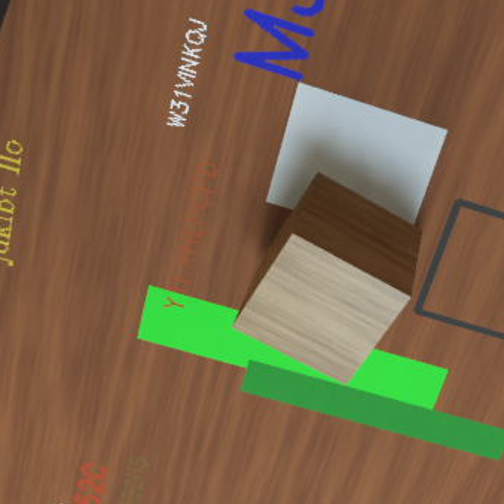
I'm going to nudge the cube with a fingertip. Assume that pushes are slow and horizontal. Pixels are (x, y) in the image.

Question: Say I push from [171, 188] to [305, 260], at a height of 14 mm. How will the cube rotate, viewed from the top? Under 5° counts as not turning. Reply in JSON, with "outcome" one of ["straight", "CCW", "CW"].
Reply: {"outcome": "straight"}
